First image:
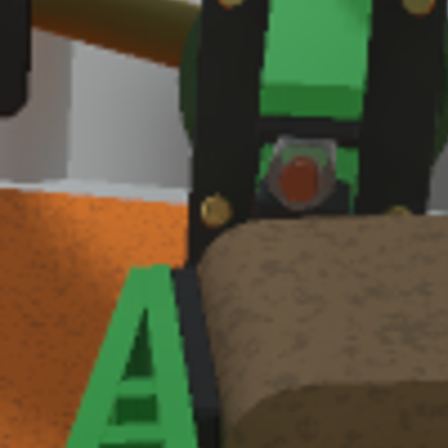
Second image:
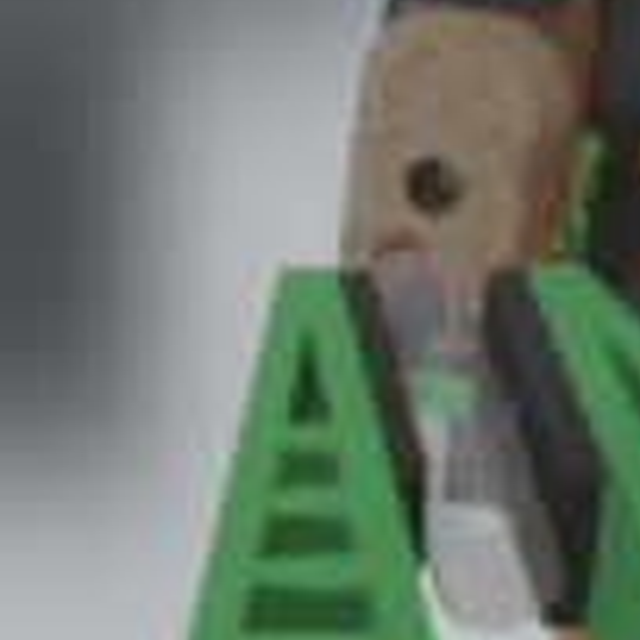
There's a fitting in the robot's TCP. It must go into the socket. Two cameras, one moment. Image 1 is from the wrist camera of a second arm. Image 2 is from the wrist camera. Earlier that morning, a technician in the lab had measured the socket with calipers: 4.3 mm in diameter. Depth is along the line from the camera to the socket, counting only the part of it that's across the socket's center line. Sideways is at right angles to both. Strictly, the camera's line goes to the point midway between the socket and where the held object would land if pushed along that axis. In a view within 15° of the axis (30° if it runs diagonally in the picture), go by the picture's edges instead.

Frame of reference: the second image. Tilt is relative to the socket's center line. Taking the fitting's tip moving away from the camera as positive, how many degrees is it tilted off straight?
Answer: -3.1°
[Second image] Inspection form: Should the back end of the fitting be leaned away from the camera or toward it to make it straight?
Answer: The back end should be leaned 3.1° toward the camera.
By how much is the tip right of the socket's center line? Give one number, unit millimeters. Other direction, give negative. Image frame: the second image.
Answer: 0.0
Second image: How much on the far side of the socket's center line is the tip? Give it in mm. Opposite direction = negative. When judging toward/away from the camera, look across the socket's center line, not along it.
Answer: -0.4
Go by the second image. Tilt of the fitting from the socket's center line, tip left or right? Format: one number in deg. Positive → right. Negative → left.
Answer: -19.4
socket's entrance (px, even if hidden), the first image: (336,276)
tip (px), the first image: (300,183)
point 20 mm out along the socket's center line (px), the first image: (304,181)
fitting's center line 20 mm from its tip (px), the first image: (303,161)
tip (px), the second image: (397,256)
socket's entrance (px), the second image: (434,186)
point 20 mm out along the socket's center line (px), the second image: (394,261)
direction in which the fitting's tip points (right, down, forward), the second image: [0.02, -0.52, 0.86]
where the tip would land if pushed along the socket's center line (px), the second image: (437,181)
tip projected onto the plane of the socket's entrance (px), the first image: (331,277)
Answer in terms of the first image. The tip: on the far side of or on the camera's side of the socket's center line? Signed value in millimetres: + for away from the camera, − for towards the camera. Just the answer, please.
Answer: 0.0
